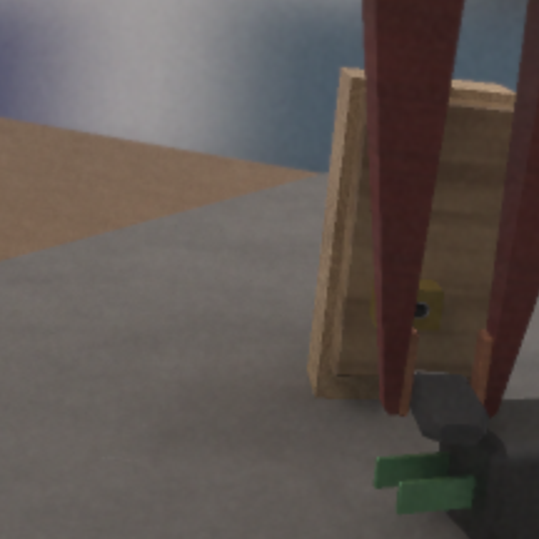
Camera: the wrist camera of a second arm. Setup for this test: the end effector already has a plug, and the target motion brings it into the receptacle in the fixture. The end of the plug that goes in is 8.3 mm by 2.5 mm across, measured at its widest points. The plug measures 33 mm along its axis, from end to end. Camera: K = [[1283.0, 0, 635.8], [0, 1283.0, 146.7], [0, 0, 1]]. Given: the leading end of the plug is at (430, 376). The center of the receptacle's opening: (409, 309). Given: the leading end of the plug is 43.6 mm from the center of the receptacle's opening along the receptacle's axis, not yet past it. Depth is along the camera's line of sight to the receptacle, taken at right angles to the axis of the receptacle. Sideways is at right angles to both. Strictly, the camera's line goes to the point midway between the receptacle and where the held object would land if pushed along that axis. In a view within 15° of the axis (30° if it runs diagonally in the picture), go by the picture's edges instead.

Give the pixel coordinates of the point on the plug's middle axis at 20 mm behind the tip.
(447, 409)

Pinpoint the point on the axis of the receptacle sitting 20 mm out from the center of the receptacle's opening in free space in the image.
(423, 334)

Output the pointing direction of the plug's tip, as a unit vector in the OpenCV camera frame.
[-0.32, -0.16, 0.93]

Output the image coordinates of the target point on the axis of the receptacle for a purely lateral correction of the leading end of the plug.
(443, 366)

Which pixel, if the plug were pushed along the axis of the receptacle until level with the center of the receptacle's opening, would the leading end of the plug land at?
(398, 318)

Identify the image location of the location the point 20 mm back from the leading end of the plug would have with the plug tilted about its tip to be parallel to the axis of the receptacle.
(448, 409)
